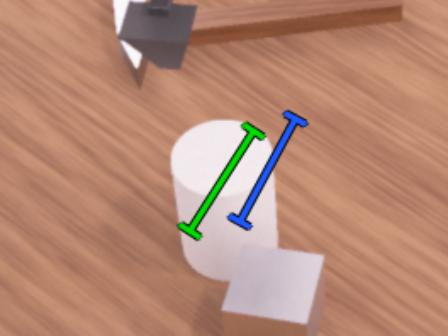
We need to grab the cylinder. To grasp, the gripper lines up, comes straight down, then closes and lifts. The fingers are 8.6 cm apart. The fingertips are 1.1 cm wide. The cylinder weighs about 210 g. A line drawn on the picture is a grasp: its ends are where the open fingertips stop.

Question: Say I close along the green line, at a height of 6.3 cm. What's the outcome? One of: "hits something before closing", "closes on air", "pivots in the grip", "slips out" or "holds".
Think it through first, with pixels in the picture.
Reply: Open fingertips: (189, 231) and (253, 131)
Way in: clear.
The fingers overlap it by 1.9 cm from their tips.
Width at the pads: 5.9 cm
Once gripped, the pads press on it head-on.
Weight: about 210 g
Center of mass: (226, 201), 0.1 cm horizontally from the middle of where it's gripped
The pads can hold that.
Answer: holds
